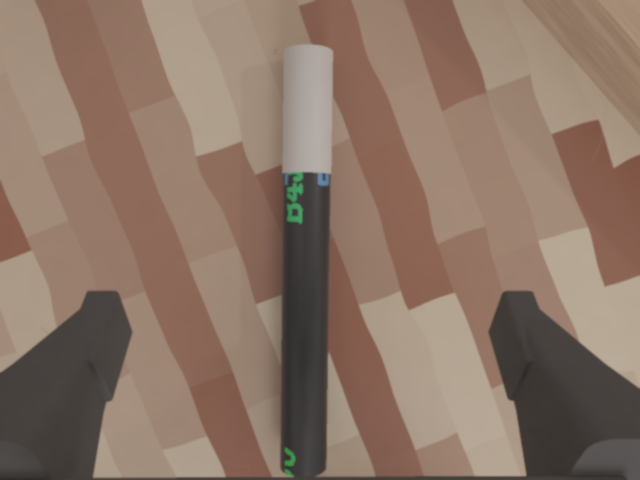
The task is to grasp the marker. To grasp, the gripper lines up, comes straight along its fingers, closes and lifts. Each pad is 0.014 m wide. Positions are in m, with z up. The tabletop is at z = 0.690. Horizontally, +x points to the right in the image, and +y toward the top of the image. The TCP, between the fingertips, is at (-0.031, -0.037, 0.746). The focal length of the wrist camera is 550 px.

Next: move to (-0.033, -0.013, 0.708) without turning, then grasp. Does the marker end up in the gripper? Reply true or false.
false

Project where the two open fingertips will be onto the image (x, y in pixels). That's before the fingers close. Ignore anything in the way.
(157, 213) and (448, 214)

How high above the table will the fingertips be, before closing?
0.018 m

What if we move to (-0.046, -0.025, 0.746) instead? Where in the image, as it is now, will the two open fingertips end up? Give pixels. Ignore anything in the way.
(63, 263) and (434, 264)

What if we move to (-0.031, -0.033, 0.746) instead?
(126, 296) and (494, 297)

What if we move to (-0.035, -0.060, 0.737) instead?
(124, 393) and (467, 392)
